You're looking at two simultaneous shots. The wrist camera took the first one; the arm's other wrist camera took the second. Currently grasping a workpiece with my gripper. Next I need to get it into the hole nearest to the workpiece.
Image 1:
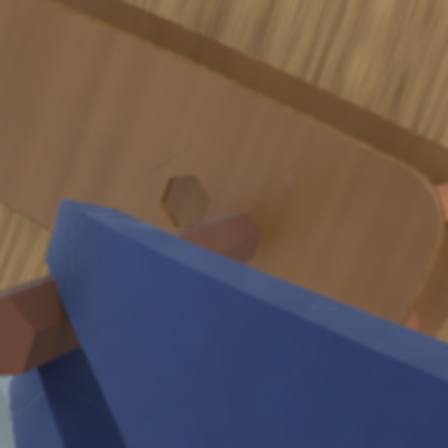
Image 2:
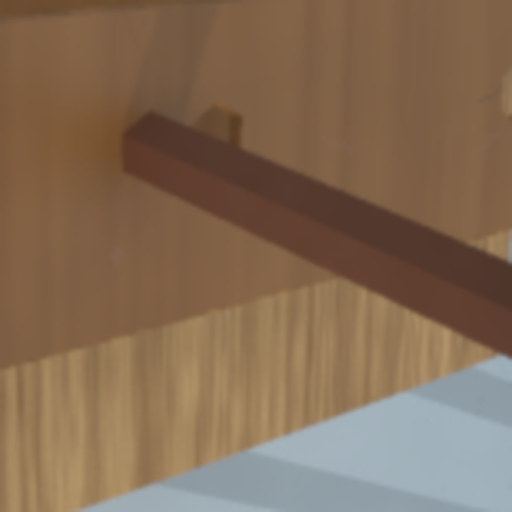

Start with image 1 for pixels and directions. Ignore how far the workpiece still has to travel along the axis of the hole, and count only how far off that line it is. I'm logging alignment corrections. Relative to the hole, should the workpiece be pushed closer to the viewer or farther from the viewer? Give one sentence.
It should be pushed farther from the viewer.
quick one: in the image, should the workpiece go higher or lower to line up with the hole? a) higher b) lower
a
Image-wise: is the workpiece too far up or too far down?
Too far down
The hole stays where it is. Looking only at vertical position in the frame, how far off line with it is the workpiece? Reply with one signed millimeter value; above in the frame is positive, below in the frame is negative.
-6.3 mm
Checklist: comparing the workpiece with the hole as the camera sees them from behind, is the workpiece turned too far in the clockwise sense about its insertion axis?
No
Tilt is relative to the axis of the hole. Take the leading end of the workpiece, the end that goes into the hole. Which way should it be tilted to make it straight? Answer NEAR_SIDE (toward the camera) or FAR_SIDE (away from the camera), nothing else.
NEAR_SIDE
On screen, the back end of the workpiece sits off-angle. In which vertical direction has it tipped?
Down
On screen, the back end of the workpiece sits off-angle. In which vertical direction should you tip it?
Up
